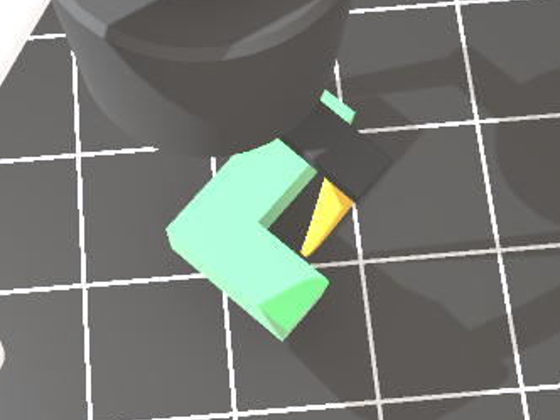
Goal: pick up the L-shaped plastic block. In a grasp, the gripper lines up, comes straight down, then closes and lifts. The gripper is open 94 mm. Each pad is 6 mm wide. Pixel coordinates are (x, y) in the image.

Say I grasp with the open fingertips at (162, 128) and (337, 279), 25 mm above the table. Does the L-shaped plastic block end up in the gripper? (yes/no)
yes
